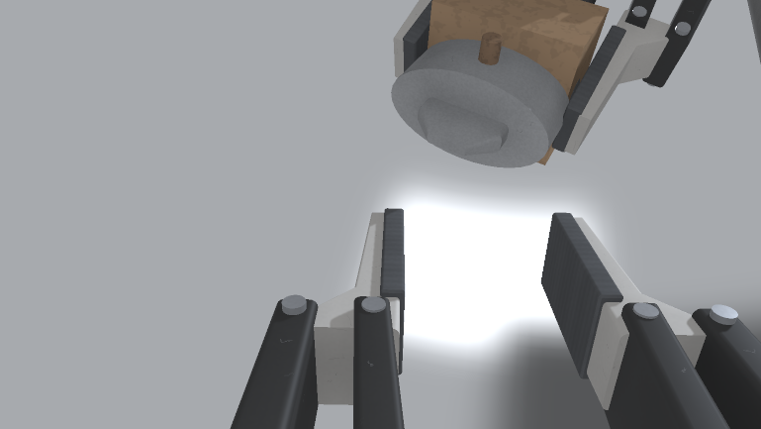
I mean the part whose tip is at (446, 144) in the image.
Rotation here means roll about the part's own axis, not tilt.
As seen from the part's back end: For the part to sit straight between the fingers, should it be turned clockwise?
No

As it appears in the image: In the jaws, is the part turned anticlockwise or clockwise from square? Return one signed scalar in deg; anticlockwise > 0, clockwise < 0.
+4

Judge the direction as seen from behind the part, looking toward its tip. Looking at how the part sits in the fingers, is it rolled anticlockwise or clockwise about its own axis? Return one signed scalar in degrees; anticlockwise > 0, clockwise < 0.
-4

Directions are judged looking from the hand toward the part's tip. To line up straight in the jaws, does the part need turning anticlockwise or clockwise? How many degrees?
Anticlockwise, 4°
